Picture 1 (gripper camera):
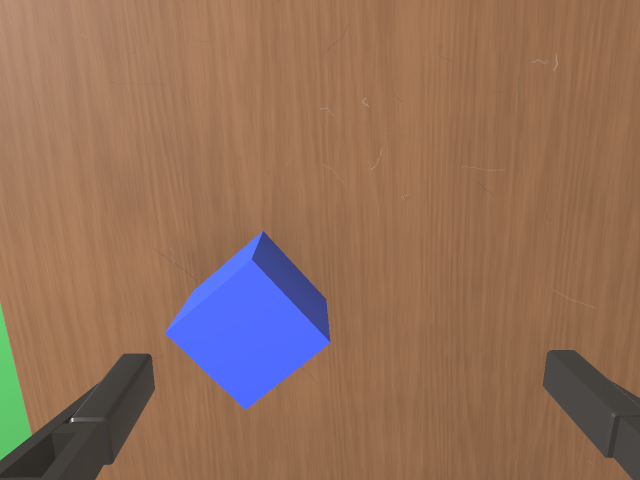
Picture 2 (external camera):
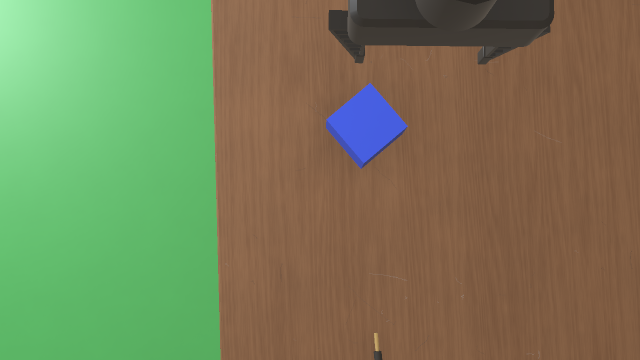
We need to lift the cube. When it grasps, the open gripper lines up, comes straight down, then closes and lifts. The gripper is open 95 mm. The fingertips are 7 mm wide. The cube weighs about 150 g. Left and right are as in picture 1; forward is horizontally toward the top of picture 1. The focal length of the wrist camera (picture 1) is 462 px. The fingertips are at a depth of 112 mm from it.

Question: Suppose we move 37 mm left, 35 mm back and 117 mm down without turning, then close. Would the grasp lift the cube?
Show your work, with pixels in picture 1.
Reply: Open fingertips: [162, 312] and [350, 311]
Their height above the table: 36 mm
Way in: clear.
The fingers overlap it by 19 mm from their tips.
Width at the pads: 73 mm
Once gripped, the pads press on it about 15° from head-on.
Weight: about 150 g
Center of mass: [254, 314], 5 mm horizontally from the middle of where it's gripped
The pads can hold that.
Answer: Yes.
